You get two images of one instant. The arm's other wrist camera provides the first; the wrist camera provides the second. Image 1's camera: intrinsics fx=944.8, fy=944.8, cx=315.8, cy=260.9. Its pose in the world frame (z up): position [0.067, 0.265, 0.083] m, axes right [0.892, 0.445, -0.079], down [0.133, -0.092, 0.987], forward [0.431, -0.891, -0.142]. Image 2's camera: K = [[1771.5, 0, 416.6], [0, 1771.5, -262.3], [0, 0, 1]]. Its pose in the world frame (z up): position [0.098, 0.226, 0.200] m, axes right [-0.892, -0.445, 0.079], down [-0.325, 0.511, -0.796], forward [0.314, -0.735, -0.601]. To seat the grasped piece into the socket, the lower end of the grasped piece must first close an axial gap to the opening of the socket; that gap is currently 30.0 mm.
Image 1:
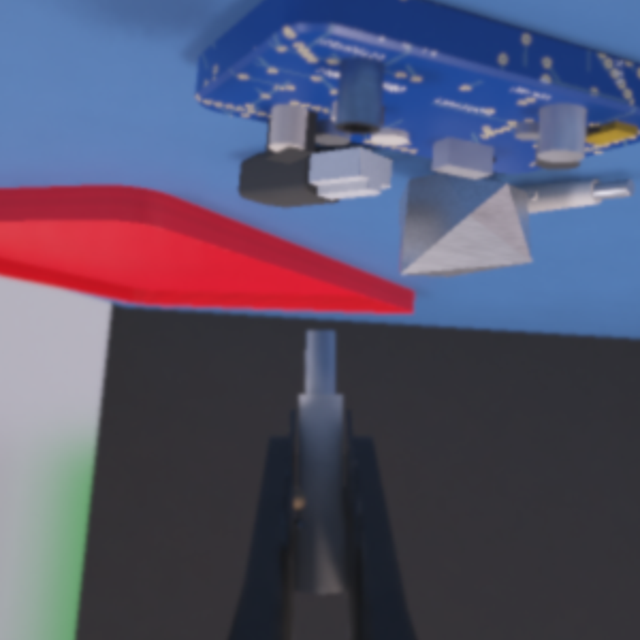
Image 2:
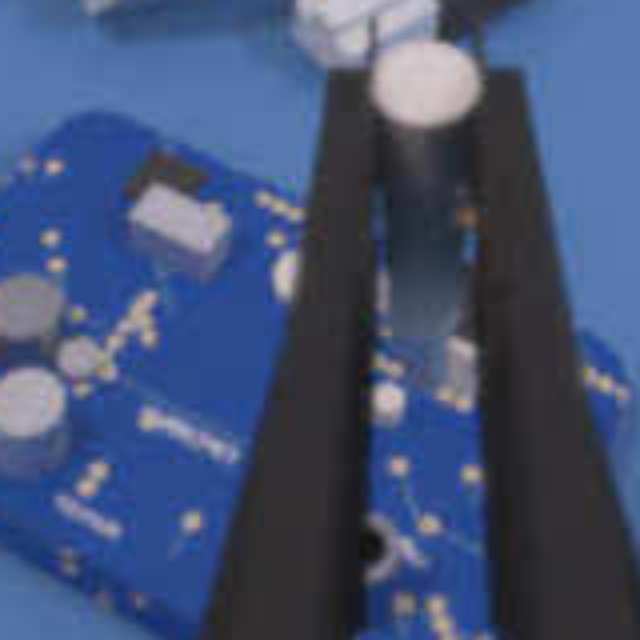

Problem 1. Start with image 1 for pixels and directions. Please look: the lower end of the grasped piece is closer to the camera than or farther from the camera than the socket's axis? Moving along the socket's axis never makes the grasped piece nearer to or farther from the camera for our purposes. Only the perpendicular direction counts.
closer
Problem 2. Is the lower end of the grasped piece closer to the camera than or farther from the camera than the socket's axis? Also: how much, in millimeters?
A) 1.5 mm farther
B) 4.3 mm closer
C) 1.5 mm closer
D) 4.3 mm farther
C
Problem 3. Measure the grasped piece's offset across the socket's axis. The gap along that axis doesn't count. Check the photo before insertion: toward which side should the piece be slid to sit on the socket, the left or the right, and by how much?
The right, 3.0 mm
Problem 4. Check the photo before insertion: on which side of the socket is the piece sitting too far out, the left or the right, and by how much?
The left, 3.0 mm
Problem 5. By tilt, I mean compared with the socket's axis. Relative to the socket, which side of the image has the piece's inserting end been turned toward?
Left
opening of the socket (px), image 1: x=357, y=128
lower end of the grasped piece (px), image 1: x=320, y=331
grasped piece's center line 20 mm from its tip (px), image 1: x=321, y=477
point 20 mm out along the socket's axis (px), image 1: x=347, y=263
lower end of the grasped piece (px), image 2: x=424, y=371
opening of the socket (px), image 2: x=364, y=546
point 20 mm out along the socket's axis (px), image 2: x=378, y=422
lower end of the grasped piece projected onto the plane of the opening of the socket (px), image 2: x=397, y=563
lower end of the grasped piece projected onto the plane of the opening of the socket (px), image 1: x=337, y=123
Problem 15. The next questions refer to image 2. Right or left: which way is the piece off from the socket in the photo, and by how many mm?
Right, 3.2 mm
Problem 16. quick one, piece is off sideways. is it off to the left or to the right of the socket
to the right
